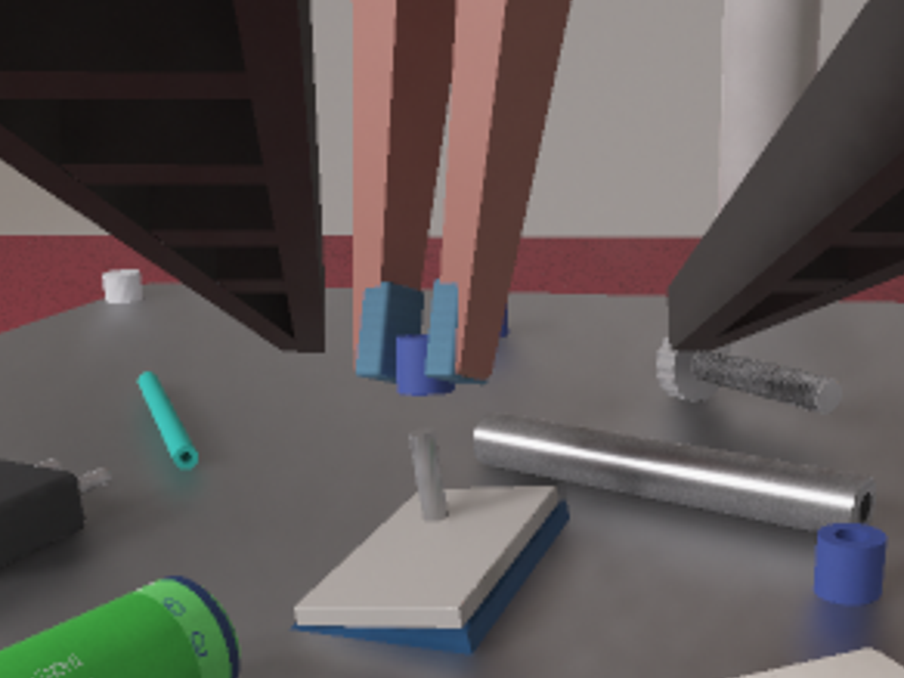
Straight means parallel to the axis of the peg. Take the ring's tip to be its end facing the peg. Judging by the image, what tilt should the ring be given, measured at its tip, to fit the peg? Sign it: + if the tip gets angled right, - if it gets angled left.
8°
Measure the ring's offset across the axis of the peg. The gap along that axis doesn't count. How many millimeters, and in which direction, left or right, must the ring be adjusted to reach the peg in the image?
2.5 mm, left
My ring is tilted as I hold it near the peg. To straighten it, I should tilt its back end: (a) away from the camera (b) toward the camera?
b
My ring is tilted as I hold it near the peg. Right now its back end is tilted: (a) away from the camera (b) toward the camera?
a
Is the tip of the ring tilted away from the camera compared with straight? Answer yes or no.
no
